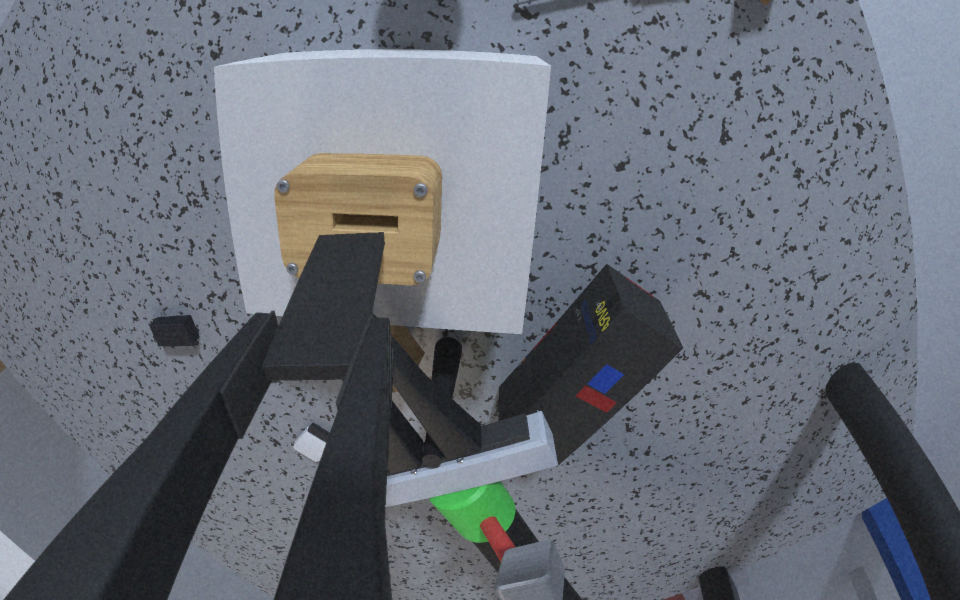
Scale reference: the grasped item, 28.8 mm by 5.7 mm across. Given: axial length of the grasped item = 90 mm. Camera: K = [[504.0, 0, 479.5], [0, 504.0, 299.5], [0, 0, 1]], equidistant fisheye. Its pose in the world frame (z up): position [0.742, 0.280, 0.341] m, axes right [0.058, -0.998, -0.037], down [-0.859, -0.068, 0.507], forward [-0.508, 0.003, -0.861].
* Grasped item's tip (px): (351, 239)
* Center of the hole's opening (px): (364, 223)
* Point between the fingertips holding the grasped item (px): (325, 335)
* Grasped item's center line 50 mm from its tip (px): (332, 299)
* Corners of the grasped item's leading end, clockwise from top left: (319, 234), (384, 231), (384, 243), (320, 246)
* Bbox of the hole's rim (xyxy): [332, 214, 398, 232]
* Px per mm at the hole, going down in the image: 2.1
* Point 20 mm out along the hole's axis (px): (353, 241)
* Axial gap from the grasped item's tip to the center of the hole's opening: 11 mm
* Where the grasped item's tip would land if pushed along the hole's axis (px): (358, 229)
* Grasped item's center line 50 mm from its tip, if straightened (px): (315, 296)

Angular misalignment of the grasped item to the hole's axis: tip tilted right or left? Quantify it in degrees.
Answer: Left, 7 degrees

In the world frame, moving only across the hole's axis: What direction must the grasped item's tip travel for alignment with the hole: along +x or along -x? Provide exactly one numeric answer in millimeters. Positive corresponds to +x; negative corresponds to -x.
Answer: 3

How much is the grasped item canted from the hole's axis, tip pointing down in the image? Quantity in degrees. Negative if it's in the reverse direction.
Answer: -1

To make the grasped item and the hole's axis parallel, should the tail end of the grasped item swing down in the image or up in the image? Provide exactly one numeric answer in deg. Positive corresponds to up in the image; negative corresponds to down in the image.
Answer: 1

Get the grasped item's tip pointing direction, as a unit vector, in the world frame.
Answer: [0.01, 0.12, -0.99]

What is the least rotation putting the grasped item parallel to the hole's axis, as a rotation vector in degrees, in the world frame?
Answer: [-7, 1, 0]

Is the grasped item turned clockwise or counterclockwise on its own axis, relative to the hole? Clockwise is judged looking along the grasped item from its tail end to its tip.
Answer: Counterclockwise

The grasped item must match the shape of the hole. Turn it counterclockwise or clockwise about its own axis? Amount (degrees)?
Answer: Clockwise, 3 degrees

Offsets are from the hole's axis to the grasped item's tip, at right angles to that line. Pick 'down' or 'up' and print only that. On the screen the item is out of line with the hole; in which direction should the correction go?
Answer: up

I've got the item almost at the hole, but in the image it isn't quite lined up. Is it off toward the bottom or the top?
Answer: bottom

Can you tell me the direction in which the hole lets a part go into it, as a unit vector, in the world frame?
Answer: [0.00, 0.00, -1.00]
